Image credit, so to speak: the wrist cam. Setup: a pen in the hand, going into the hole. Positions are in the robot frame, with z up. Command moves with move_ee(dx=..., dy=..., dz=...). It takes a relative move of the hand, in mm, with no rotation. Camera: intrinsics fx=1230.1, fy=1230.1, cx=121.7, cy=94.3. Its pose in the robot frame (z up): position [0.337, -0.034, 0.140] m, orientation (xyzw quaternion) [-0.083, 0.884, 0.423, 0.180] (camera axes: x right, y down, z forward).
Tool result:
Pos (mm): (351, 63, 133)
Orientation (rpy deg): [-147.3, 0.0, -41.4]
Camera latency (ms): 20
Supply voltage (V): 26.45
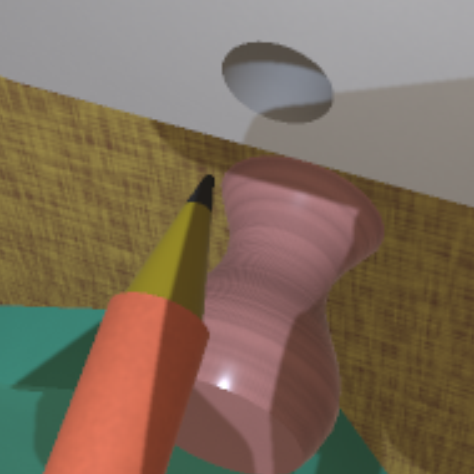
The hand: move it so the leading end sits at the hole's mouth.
move_ee(dx=-3, dy=-2, dz=-11)
